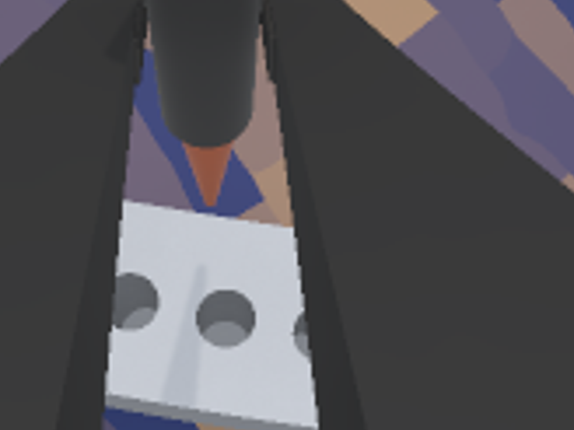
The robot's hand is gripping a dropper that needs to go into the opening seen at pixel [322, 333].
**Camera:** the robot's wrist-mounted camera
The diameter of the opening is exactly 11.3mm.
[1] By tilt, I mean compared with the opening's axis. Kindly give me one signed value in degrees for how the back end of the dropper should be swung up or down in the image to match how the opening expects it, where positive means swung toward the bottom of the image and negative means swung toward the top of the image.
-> +3°
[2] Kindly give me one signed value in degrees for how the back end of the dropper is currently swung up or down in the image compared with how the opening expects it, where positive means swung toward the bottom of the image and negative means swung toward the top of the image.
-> -3°
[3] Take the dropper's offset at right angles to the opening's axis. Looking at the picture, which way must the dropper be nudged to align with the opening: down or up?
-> Down
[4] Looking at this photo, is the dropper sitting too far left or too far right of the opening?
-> It's sitting too far left.
